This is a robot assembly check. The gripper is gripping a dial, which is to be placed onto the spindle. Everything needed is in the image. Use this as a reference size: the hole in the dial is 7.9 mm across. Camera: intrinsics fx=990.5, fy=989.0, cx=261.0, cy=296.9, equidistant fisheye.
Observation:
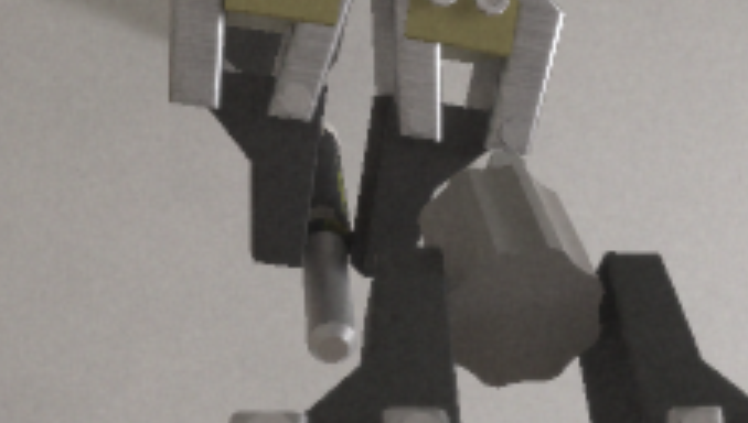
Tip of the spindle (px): [333, 349]
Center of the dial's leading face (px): [491, 229]
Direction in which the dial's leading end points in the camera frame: [0.02, -0.56, 0.83]
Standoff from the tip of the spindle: 0.12 cm
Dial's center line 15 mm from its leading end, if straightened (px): [514, 290]
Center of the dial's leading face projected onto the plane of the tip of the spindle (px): [489, 225]
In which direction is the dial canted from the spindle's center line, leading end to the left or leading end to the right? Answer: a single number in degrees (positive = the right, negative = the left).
1
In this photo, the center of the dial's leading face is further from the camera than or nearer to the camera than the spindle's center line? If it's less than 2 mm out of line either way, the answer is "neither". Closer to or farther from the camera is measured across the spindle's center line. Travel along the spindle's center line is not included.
Nearer
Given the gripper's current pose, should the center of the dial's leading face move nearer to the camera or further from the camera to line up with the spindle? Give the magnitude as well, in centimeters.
Further, 1.51 cm
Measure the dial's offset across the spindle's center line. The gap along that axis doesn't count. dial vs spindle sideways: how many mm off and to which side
25.4 mm, right
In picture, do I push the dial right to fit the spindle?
No
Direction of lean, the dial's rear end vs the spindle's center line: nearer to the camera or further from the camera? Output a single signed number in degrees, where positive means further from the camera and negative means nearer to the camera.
0
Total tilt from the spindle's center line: 1 degree
